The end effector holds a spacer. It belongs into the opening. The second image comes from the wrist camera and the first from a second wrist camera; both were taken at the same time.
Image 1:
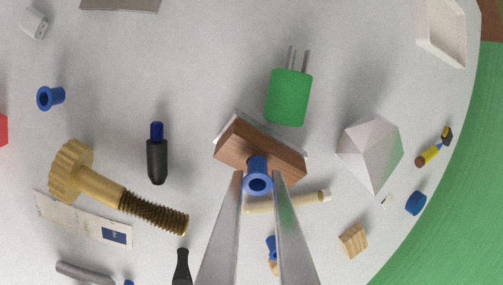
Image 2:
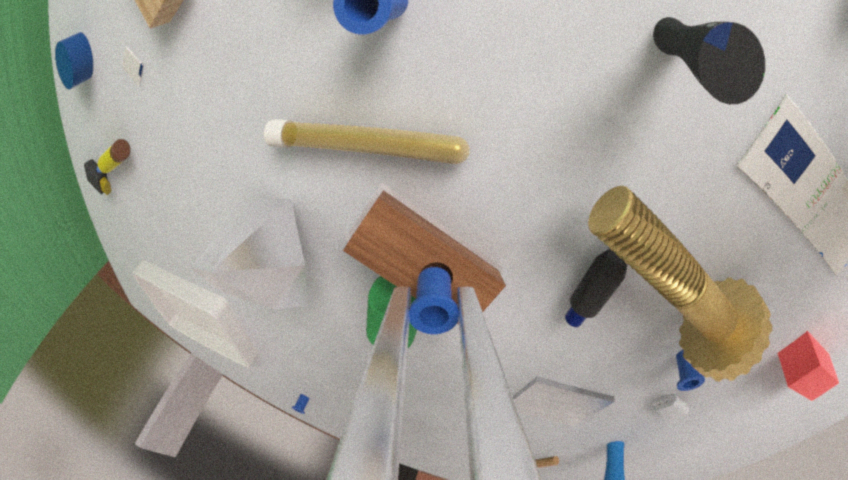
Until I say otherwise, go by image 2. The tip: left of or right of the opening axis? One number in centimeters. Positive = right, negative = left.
-0.09
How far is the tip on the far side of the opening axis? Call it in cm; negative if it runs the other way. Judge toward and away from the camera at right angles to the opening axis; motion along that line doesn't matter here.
0.06
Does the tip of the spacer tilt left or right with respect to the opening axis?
Right
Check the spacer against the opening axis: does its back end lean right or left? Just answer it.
Left
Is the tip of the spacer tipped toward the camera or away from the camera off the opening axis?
Toward
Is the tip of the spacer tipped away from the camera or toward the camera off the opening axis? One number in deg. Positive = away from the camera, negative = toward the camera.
-11
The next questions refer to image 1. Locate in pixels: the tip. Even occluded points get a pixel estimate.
(257, 163)
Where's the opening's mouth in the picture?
(256, 162)
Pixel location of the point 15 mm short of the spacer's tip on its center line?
(257, 177)
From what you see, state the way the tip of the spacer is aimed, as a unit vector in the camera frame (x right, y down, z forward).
[0.00, -0.48, 0.88]
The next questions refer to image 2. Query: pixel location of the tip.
(434, 280)
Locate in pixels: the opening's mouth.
(436, 277)
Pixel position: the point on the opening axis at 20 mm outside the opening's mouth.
(437, 300)
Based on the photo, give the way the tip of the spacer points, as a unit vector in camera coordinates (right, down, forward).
[0.00, -0.48, 0.88]
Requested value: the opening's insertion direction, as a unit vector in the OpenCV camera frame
[-0.02, -0.30, 0.95]
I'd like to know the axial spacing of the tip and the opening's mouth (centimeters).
0.15
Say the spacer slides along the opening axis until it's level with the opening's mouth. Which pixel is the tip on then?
(433, 279)
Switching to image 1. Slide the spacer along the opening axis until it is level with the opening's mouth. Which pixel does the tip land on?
(257, 162)
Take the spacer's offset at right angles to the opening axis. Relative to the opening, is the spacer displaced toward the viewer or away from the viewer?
Toward the viewer
